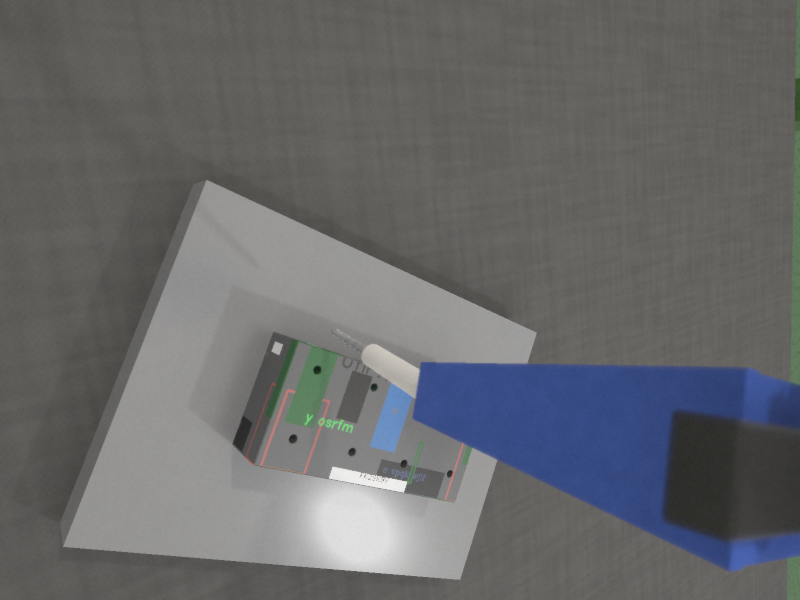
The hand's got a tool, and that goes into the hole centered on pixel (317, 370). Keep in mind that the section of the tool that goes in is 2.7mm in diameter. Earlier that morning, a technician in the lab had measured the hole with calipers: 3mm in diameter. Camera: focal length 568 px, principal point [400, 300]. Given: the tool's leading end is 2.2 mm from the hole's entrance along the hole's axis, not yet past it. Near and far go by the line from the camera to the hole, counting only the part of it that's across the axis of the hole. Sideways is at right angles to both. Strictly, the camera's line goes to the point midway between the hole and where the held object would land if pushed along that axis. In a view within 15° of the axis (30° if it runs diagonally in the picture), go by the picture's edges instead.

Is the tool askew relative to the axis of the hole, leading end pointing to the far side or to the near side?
far side
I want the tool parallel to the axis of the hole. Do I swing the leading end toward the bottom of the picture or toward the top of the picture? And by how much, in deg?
down, 7 degrees
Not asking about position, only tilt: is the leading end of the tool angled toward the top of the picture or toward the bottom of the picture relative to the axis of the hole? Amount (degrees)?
up, 7 degrees
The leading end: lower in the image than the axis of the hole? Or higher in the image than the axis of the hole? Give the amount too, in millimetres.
higher, 15 mm
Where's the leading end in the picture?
[330, 329]
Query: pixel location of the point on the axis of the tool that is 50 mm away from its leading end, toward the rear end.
[399, 372]
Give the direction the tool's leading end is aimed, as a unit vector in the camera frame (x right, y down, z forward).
[-0.48, -0.19, 0.85]
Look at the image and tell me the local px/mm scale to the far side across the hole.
2.5
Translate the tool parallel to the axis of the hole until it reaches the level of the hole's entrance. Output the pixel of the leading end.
[328, 328]
